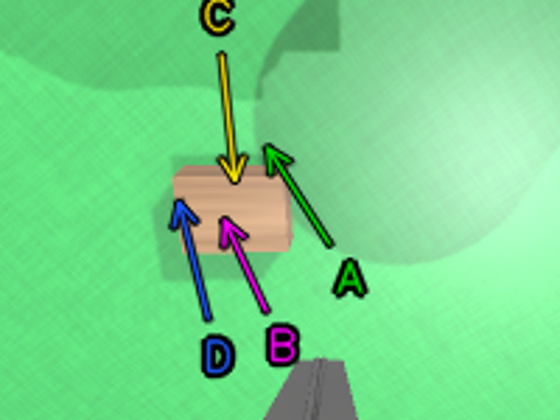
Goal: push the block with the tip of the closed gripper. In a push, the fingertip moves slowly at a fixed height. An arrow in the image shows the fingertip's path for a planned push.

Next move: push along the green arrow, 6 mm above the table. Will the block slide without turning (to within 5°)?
No.
